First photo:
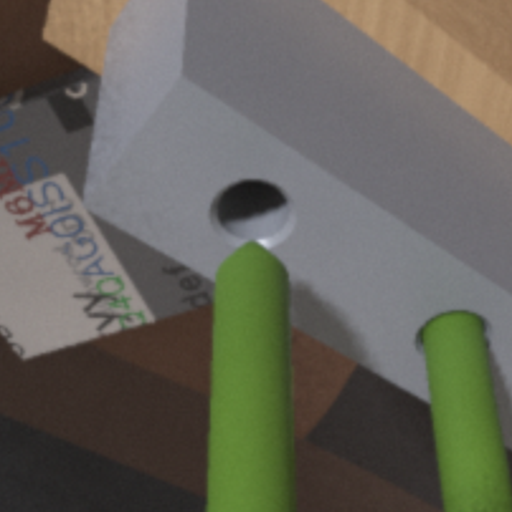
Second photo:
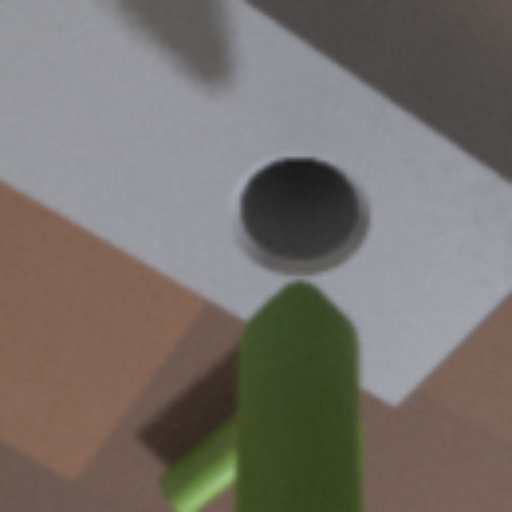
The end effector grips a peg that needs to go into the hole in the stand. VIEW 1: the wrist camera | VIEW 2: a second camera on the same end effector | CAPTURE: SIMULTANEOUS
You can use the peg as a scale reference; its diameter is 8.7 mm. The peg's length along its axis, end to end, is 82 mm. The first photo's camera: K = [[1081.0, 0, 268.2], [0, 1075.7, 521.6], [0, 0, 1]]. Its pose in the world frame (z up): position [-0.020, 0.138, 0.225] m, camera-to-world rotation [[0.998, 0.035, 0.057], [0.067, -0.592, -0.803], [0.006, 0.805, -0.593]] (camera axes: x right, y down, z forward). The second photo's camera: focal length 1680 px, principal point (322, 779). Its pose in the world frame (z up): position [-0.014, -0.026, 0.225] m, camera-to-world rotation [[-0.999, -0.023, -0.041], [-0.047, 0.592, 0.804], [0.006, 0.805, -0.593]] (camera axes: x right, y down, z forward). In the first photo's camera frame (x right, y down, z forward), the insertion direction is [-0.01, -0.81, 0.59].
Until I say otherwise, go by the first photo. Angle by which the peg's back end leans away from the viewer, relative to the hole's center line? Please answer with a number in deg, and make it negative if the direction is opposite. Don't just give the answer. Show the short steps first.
If it were straight, the peg would be seen about 40° from end-on
It's seen about 38° from end-on
Its back end leans 40 - 38 = 2° toward the viewer, so its tip points away from the viewer
So: -2

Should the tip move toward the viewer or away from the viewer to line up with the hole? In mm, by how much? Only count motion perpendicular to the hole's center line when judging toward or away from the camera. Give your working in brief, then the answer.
The first photo: tip at (252, 252), hole at (252, 215)
The second photo: tip at (299, 298), hole at (299, 216)
Let g be the gap along the axis, d the offset away from the first photo's camera, and s the offset to the right in the first photo
s ≈ 0.0 mm
In the first photo it looks 4.2 mm out along the axis: 0.61 g + 0.79 d = 4.2
In the second photo it looks 5.7 mm out along the axis: 0.58 g - 0.82 d + 0.02 s = 5.7
Solving: g = 8.3 mm, d = -1.1 mm
So: away, 1.1 mm

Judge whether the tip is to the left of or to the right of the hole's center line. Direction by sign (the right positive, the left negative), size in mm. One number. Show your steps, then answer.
Tip at (252, 252), hole at (252, 215)
Gap along the axis ≈ 8.3 mm
Pushed straight in, it lands at (252, 208)
Its miss has a component of 0.4 px to the left
Scale that way ≈ 8.05 px/mm
Offset = 0.4 / 8.05 = 0.0 mm
So: 0.0
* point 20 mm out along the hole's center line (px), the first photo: (252, 327)
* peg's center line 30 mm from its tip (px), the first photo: (251, 437)
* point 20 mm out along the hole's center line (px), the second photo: (298, 391)
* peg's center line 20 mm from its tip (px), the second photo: (298, 493)
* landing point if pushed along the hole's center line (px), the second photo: (300, 229)
